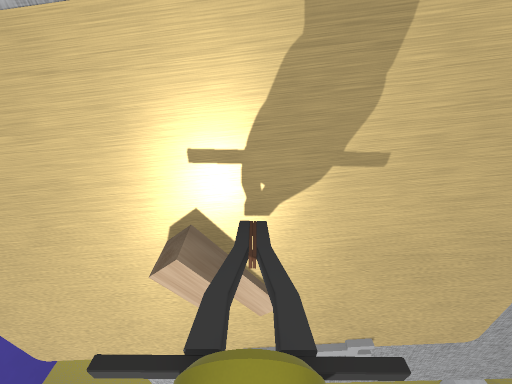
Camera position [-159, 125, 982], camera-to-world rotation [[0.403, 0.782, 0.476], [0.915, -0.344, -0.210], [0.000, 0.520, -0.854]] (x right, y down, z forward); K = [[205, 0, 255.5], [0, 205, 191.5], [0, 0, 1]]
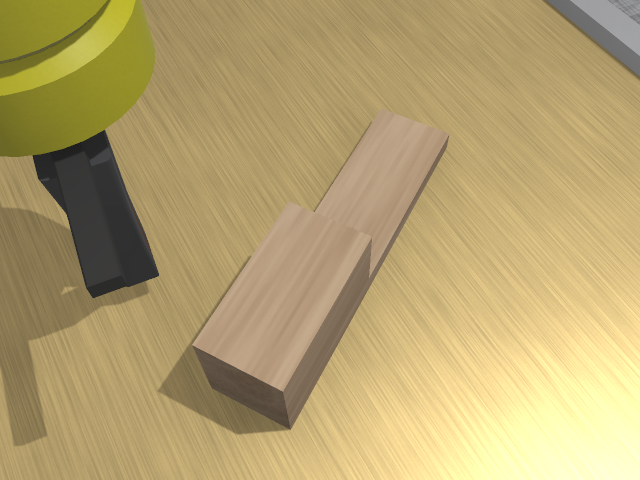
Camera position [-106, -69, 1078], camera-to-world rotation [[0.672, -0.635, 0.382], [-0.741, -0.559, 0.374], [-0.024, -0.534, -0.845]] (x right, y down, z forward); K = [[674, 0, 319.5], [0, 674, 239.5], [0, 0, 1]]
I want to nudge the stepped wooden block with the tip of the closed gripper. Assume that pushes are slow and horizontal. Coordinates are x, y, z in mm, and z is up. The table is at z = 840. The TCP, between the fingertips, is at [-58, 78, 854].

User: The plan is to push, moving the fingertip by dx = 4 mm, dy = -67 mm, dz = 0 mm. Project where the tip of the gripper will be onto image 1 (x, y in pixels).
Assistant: [186, 253]

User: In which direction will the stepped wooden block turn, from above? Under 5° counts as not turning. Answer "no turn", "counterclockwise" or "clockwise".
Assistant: counterclockwise
